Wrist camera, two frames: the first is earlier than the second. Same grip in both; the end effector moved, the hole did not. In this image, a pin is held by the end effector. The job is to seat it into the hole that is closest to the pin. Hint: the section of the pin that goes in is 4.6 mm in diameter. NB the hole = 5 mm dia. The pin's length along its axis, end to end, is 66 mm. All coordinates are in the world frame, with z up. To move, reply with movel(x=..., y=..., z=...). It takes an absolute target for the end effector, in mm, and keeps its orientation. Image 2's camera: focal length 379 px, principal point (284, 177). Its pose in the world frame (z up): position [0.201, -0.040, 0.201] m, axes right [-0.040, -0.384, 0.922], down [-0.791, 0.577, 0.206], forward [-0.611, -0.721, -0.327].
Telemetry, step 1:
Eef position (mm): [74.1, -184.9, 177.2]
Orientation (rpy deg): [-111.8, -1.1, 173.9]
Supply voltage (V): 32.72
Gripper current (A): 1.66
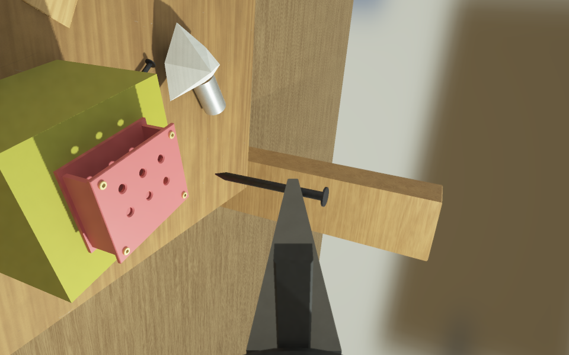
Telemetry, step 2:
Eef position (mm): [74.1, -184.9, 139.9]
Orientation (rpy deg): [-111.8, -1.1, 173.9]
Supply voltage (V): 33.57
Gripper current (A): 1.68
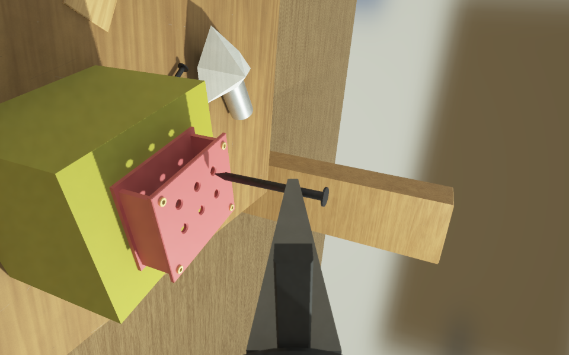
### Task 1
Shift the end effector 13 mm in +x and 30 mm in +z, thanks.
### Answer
movel(x=87.1, y=-184.9, z=169.9)
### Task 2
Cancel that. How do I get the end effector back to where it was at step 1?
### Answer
movel(x=74.1, y=-184.9, z=177.2)
